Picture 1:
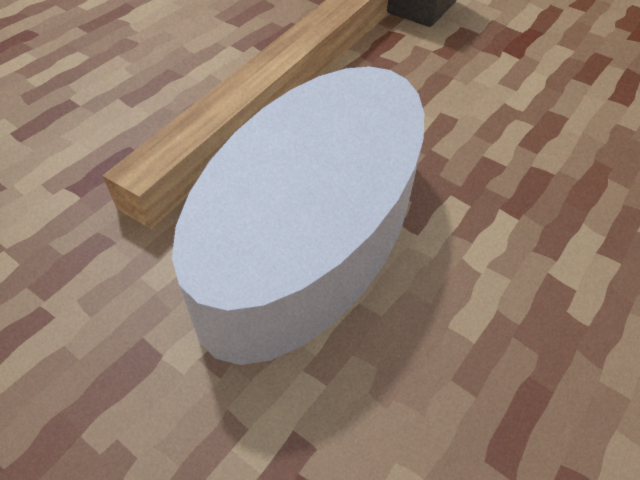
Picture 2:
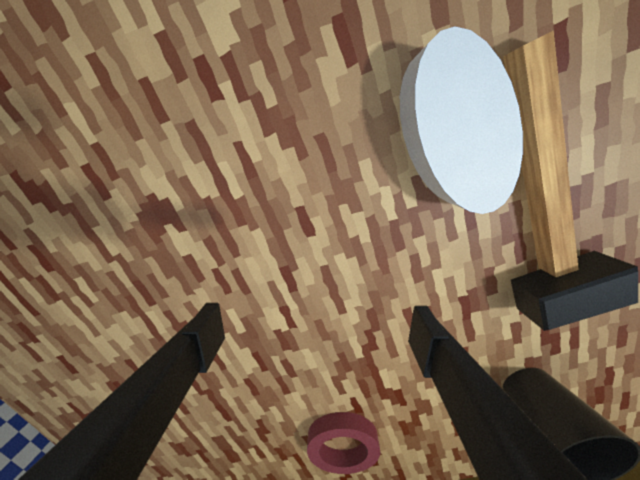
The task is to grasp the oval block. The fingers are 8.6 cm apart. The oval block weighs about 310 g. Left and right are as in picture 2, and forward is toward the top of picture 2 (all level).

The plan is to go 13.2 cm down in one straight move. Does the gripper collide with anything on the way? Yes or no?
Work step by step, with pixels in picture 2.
Path of the gripper's tip: (315, 322) to (321, 231)
Height above the table: 16.2 cm to 3.0 cm
Nothing is in the way.
Answer: No
